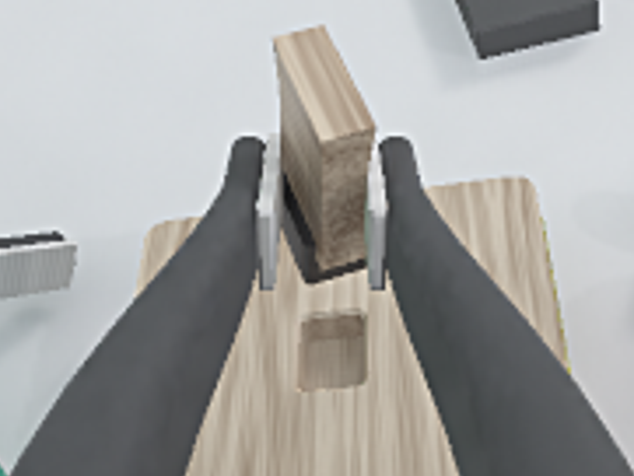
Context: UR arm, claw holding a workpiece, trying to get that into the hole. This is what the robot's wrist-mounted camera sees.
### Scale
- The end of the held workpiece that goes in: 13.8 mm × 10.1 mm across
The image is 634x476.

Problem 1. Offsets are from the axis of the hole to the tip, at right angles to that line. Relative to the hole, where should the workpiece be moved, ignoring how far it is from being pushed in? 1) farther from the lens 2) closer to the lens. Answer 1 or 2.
1
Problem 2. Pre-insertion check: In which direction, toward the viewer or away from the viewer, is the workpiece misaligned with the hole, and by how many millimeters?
Toward the viewer, 4 mm
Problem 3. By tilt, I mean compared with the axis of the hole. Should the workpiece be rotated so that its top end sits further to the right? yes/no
no
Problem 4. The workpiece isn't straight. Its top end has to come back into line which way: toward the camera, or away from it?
away
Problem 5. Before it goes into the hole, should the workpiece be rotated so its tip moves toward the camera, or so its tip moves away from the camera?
It should be rotated so its tip moves toward the camera.
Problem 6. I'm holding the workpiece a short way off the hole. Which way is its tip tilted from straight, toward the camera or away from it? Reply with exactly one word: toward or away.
away
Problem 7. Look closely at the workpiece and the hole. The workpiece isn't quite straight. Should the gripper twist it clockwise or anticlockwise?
clockwise
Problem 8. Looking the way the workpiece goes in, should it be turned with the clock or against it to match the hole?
With it
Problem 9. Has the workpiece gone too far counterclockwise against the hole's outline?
Yes
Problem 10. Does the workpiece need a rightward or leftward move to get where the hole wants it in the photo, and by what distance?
Leftward, 4 mm
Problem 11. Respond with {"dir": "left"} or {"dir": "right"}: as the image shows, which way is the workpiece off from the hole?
{"dir": "right"}
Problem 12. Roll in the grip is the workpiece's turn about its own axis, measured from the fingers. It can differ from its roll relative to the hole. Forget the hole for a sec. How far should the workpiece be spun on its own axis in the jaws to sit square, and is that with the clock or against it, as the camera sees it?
20 degrees with the clock
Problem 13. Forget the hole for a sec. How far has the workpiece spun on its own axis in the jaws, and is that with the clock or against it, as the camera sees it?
20 degrees against the clock
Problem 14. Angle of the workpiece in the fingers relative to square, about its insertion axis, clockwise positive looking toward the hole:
-20°
